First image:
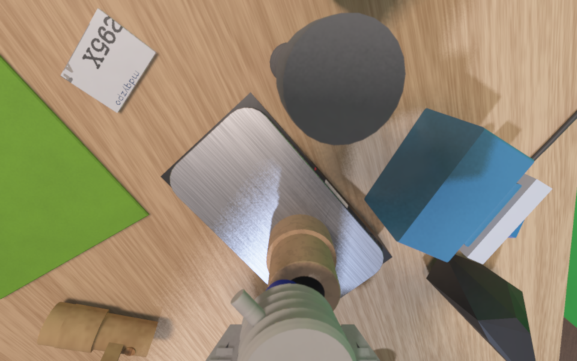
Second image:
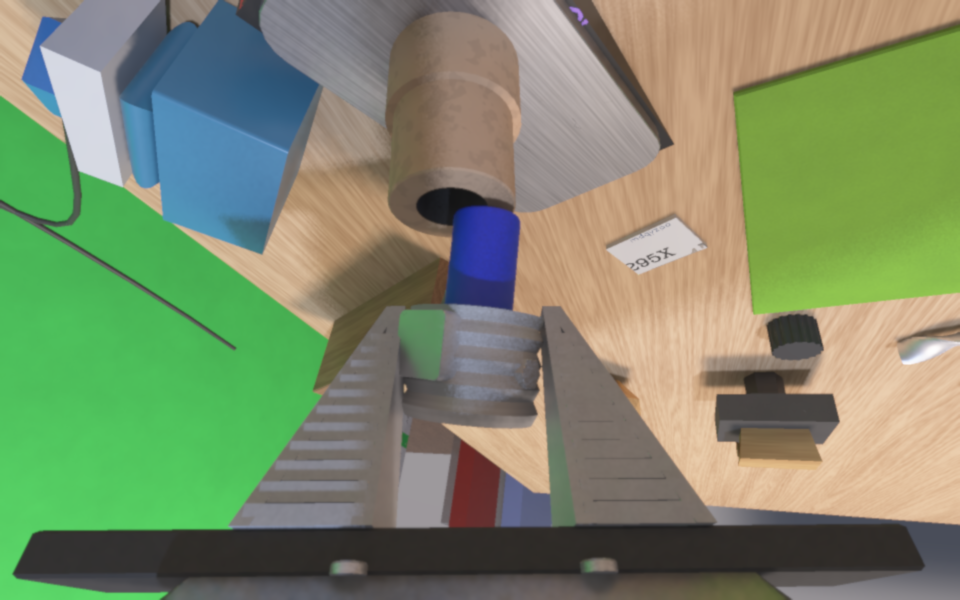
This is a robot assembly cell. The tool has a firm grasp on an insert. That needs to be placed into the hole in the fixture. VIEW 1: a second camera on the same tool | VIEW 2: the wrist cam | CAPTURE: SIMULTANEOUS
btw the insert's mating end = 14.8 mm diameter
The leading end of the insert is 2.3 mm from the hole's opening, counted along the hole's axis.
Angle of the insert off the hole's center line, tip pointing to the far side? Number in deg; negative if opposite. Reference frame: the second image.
-13
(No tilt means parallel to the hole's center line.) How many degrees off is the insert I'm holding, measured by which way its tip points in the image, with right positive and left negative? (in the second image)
6°
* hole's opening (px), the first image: (303, 294)
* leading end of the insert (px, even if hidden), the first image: (283, 297)
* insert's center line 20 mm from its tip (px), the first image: (288, 327)
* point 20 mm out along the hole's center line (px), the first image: (307, 335)
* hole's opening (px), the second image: (452, 207)
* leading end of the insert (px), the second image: (487, 217)
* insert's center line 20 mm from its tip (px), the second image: (478, 306)
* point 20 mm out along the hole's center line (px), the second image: (450, 291)
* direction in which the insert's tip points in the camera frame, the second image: [0.10, -0.99, 0.14]
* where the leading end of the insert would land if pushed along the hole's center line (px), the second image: (487, 208)
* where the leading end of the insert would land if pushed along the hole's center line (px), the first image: (283, 293)
